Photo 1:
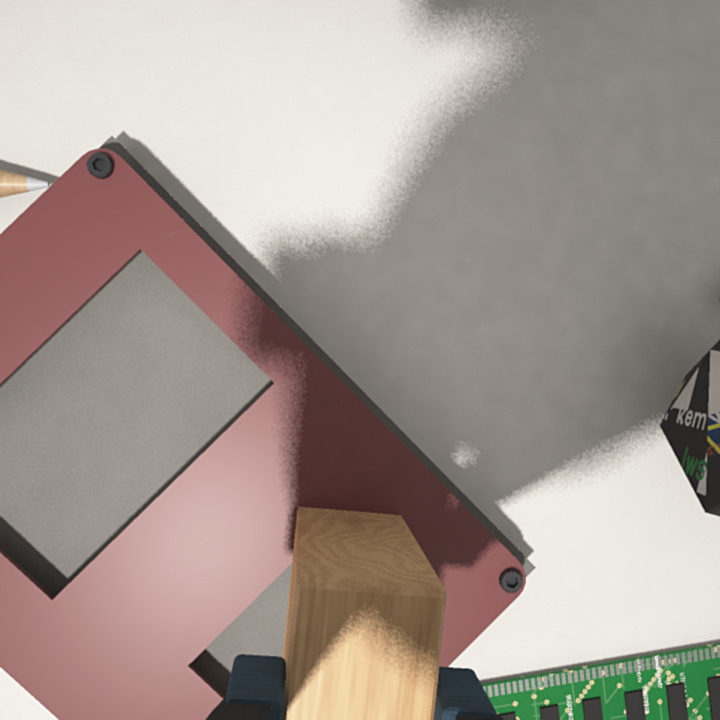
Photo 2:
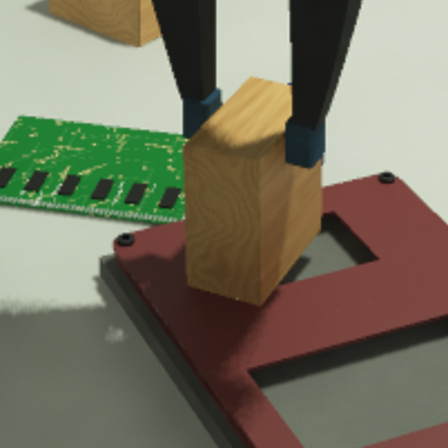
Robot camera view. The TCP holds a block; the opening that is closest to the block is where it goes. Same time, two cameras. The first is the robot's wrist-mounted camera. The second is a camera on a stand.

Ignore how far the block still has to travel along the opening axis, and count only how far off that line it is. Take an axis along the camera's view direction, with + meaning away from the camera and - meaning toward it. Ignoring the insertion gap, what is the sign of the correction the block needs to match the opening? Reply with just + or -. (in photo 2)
+
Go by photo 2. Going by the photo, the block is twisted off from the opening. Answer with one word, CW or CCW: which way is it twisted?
CCW
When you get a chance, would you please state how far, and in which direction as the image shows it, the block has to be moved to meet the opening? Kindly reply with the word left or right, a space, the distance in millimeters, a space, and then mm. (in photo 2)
right 10 mm
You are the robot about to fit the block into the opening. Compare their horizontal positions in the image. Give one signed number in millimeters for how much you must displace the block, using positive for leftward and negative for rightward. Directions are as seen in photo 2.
-10 mm
